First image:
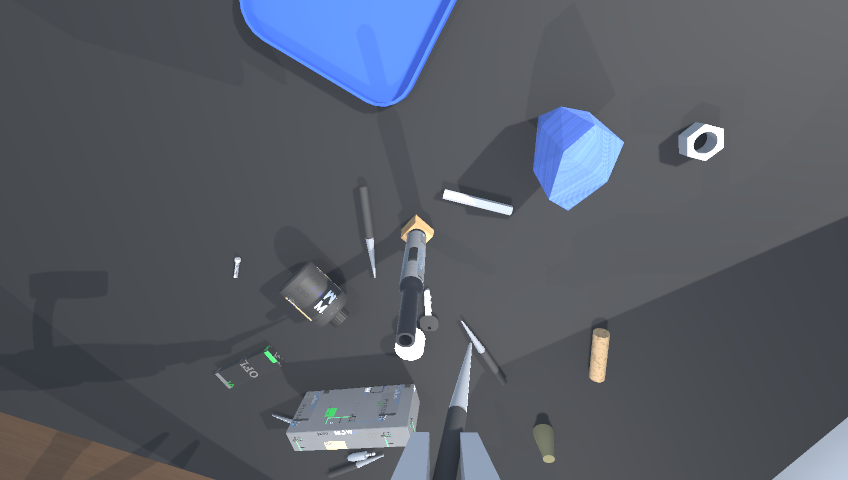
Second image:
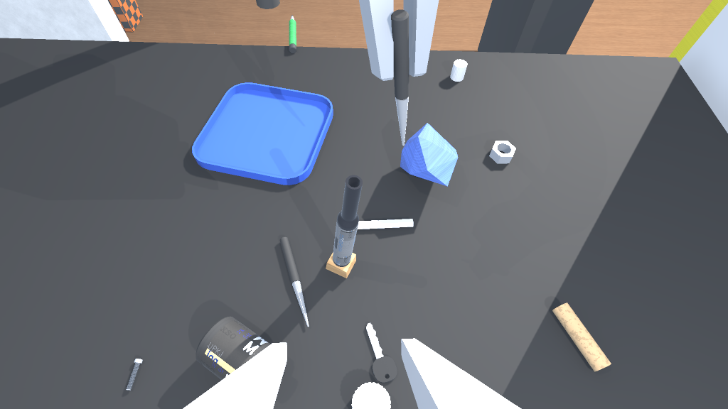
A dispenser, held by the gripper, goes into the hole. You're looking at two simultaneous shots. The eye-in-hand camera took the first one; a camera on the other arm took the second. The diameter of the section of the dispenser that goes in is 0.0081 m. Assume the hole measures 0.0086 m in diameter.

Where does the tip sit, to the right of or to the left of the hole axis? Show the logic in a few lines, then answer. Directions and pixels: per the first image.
Tip at [470, 343], hole at [405, 340]
Gap along the axis ≈ 15.9 mm
Pushed straight in, it lands at [468, 324]
Its miss has a component of 63.1 px right
Scale that way ≈ 1.66 px/mm
Offset = 63.1 / 1.66 = 38.0 mm
=> Right

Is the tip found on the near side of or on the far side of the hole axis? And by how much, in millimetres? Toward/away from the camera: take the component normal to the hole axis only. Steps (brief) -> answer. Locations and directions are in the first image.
The first image: tip at [470, 343], hole at [405, 340]
The second image: tip at [403, 144], hole at [354, 182]
Let g be the gap along the axis, d the offset away from the first image's camera, and s the offset to the right in the first image
s ≈ 38.0 mm
In the first image it looks -1.7 mm out along the axis: 0.69 g + 0.72 d - 0.09 s = -1.7
In the second image it looks 31.3 mm out along the axis: 0.57 g - 0.76 d + 0.33 s = 31.3
Solving: g = 15.8 mm, d = -12.8 mm
=> Near side, 12.8 mm

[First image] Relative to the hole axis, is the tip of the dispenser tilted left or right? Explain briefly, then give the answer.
Tip at [470, 343]
50 mm back along its center line: [455, 419]
If it were straight, that would be at [479, 427]
The difference has a component of 24.1 px left
At about 2.32 px/mm, that's 24.1 / 2.32 = 10.4 mm
Its tail end leans asin(10.4 / 50) = 12° that way, so its tip points right
=> Right

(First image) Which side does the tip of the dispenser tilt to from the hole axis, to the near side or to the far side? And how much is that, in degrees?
Far side, 3 deg
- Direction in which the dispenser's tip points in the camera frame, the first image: [0.24, -0.41, 0.88]
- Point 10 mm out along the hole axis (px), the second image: [355, 173]
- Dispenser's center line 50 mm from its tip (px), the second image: [401, 90]
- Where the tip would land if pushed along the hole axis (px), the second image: [398, 158]

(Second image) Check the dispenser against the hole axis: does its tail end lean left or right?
Left

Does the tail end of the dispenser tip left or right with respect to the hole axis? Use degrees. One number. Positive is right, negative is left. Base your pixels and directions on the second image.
-12

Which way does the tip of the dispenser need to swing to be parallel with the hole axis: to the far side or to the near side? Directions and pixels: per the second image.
Near side

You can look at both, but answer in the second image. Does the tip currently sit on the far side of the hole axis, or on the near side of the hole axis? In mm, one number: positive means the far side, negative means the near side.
+29.6

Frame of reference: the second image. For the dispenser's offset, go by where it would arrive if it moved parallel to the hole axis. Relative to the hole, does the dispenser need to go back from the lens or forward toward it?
Forward toward the lens, 29.6 mm.
